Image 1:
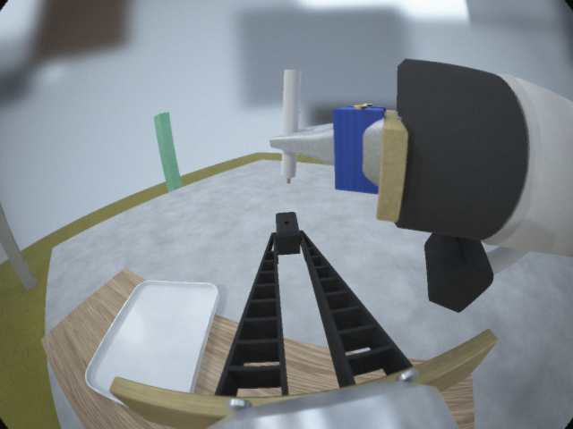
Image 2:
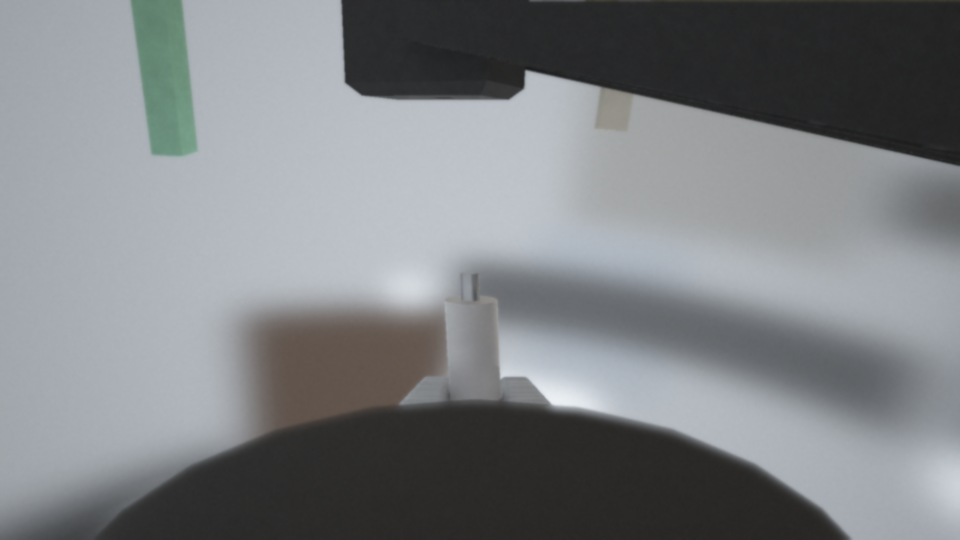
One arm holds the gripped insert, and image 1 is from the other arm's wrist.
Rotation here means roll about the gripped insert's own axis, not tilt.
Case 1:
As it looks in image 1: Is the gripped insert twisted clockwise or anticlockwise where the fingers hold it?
anticlockwise
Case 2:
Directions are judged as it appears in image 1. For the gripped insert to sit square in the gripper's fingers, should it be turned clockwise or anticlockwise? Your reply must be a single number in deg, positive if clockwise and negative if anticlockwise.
30
